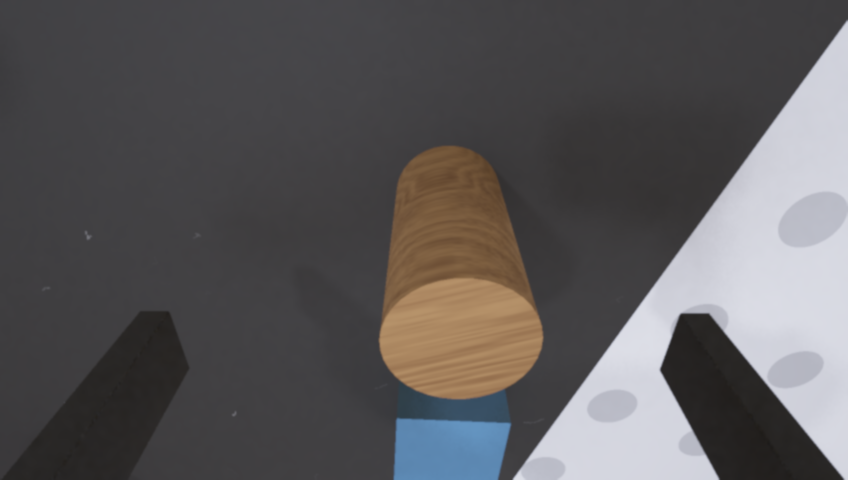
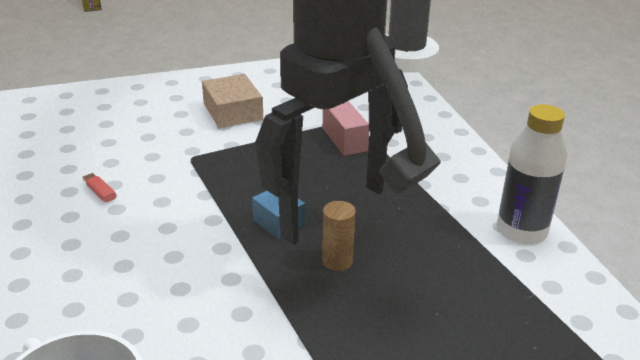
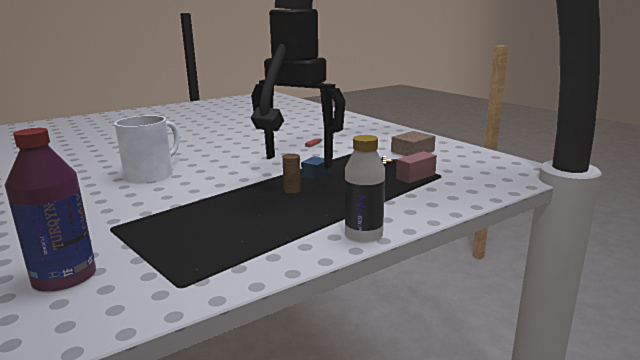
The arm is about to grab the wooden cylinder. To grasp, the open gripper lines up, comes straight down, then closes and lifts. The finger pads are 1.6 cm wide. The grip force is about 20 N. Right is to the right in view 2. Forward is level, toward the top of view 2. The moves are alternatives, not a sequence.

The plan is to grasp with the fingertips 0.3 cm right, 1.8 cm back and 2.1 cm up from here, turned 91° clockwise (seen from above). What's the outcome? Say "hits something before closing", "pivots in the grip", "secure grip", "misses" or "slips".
misses

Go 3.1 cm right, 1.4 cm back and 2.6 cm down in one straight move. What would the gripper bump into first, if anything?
Nothing

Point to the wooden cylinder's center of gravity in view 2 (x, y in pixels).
[338, 236]

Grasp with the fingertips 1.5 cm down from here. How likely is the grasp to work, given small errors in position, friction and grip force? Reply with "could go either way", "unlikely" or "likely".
could go either way

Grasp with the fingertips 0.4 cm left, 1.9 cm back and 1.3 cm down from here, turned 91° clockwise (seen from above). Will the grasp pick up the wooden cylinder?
Yes.

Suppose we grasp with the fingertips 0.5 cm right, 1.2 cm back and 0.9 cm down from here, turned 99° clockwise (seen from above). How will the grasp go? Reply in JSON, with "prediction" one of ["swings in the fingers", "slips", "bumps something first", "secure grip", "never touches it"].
{"prediction": "secure grip"}

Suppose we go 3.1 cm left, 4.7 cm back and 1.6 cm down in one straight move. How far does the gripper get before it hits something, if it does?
About 4.6 cm

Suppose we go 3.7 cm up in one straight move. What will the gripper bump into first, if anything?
Nothing

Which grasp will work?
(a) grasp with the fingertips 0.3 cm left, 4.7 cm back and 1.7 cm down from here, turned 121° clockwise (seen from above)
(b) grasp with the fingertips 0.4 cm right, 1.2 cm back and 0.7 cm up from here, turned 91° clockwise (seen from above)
(b)

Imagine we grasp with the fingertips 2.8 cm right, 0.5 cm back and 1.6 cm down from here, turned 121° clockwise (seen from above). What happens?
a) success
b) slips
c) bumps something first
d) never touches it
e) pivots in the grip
d
